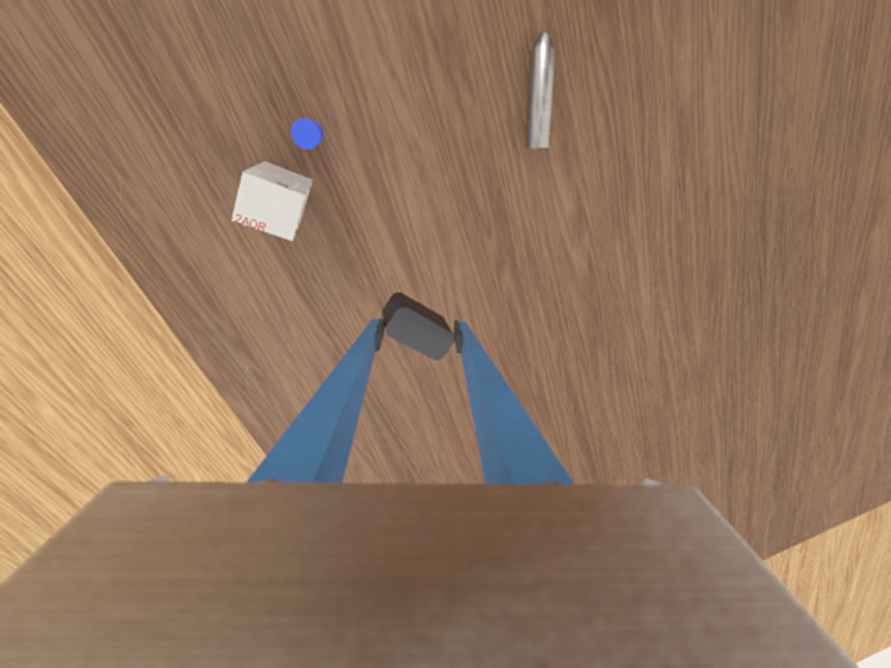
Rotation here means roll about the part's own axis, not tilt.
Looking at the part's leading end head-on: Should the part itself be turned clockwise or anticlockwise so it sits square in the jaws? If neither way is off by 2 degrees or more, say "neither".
Clockwise
